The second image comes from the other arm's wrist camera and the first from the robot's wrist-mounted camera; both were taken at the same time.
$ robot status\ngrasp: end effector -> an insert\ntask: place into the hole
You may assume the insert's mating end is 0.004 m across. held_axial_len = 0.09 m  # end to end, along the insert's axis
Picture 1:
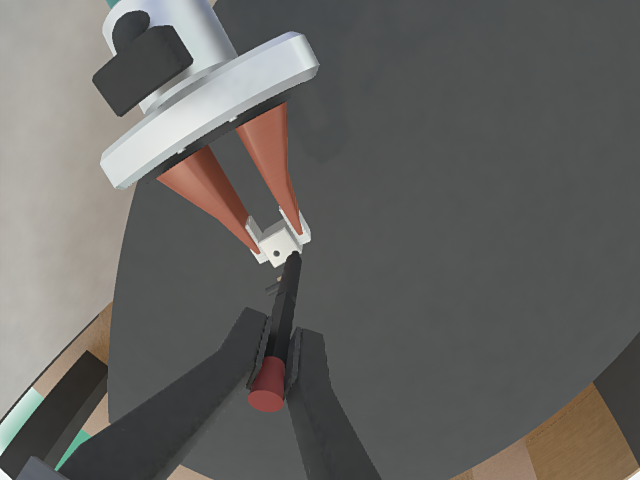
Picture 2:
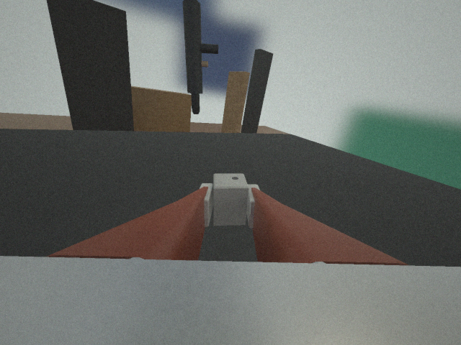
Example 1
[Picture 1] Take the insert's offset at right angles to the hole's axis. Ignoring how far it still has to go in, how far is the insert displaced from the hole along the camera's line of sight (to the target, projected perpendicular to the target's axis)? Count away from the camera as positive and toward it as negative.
-22 mm
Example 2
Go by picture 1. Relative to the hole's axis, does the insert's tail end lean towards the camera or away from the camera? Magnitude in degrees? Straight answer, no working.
0°
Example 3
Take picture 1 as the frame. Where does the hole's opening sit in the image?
(276, 253)
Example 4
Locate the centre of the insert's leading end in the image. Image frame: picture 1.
(295, 253)
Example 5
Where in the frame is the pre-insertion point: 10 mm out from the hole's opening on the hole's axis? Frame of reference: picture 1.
(274, 260)
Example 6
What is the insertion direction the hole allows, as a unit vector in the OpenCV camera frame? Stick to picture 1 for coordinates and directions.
[0.01, -0.33, 0.94]
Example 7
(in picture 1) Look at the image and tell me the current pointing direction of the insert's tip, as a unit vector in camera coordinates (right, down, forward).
[0.01, -0.33, 0.94]
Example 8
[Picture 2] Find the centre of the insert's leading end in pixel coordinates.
(196, 114)
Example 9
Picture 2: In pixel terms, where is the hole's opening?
(235, 178)
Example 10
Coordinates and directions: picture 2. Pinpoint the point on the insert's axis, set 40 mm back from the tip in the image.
(192, 15)
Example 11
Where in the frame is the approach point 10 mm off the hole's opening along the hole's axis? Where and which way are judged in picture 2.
(235, 164)
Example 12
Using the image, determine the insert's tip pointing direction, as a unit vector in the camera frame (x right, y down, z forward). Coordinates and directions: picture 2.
[-0.04, 0.91, 0.42]
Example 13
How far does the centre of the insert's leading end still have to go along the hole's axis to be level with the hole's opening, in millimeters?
40 mm
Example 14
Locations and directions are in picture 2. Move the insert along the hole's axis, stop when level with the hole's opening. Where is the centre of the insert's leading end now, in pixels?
(198, 183)
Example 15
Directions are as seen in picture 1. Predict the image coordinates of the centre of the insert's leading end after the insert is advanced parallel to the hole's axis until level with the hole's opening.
(301, 227)
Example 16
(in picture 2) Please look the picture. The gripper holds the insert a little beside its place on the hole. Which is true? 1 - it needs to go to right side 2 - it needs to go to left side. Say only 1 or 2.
1
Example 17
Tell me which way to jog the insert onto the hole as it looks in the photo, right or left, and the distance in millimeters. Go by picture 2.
Right, 23 millimeters
